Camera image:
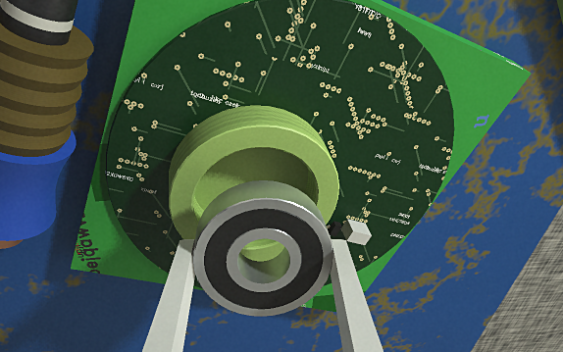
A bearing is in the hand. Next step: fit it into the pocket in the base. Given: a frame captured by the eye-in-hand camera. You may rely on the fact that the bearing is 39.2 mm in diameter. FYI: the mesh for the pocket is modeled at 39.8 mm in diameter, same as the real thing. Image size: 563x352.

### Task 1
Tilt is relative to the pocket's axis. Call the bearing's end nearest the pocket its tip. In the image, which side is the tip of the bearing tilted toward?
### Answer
Right

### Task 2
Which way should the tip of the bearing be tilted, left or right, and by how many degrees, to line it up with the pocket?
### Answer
Left, 3.2 degrees

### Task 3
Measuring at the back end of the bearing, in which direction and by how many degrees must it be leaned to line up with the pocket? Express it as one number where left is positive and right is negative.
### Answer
-3.2°

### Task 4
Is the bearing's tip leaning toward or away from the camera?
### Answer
It's leaning away from the camera.

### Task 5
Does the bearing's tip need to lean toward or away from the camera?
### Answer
It needs to lean toward the camera.

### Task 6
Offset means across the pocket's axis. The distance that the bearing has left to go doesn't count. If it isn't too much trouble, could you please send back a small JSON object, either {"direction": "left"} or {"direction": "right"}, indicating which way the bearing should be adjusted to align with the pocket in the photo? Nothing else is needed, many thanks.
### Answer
{"direction": "right"}

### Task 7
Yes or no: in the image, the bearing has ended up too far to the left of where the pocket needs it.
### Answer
Yes

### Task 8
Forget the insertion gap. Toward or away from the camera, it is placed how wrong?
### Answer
Too far away from the camera

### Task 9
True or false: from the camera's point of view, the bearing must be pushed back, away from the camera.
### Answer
False
